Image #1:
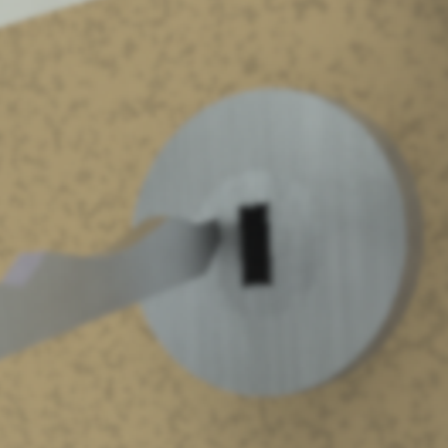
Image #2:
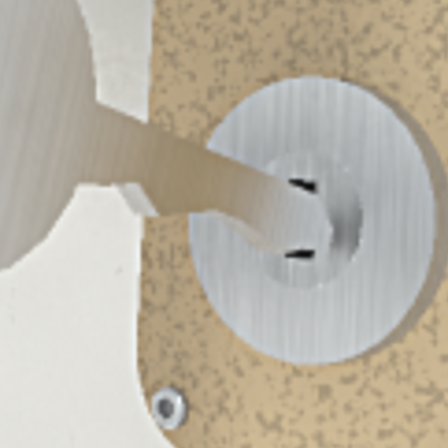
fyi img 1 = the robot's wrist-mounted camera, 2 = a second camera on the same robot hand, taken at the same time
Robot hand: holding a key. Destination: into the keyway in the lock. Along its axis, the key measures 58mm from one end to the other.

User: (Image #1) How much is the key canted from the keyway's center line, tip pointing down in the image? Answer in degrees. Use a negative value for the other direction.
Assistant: -12
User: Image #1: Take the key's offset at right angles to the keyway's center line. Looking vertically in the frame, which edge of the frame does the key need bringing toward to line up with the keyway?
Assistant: The bottom edge
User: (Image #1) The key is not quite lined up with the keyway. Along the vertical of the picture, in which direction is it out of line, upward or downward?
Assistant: Upward
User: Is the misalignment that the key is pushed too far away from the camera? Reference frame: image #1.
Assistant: Yes
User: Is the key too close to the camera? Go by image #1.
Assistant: No.
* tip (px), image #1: [206, 229]
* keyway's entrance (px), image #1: [255, 244]
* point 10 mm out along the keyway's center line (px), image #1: [185, 247]
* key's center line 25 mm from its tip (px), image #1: [20, 300]
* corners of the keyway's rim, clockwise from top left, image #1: [237, 205], [269, 200], [274, 285], [241, 288]
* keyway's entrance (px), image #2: [300, 219]
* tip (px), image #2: [317, 239]
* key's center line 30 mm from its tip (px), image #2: [92, 151]
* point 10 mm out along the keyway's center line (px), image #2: [233, 215]
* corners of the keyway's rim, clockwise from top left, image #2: [288, 179], [317, 180], [313, 259], [284, 257]
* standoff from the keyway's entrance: 2.1 mm
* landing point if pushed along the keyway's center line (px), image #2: [331, 240]
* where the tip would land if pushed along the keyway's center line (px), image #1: [221, 229]
